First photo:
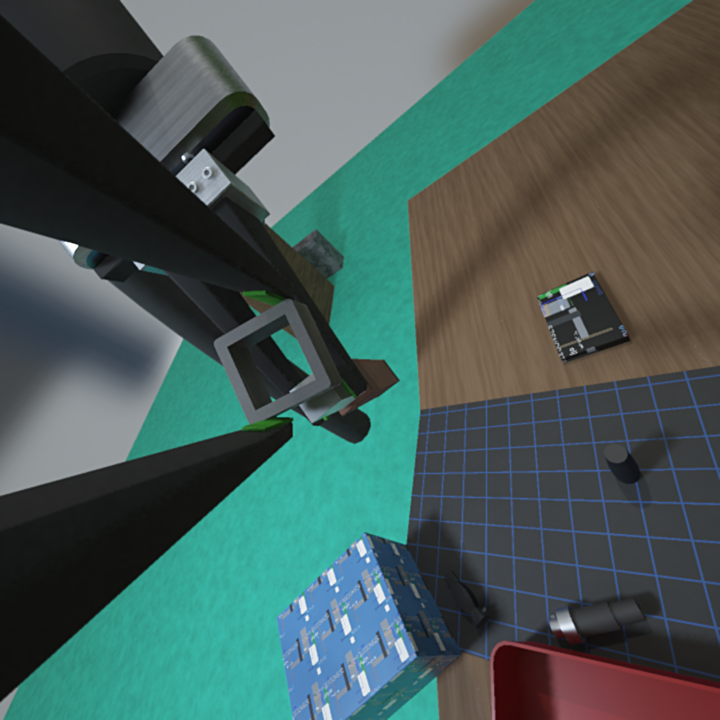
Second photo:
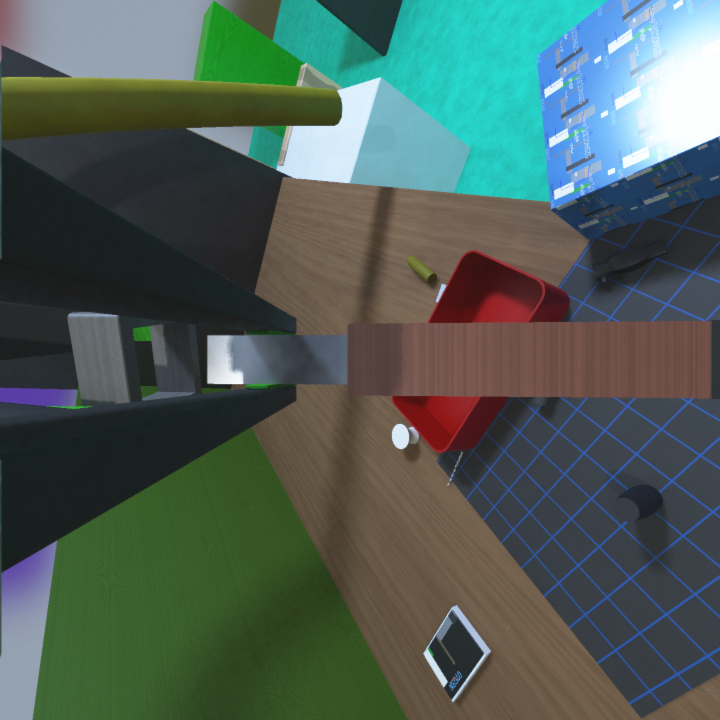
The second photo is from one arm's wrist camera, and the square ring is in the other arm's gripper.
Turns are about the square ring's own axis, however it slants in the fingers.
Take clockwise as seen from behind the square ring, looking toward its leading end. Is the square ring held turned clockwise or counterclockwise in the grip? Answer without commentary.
counterclockwise
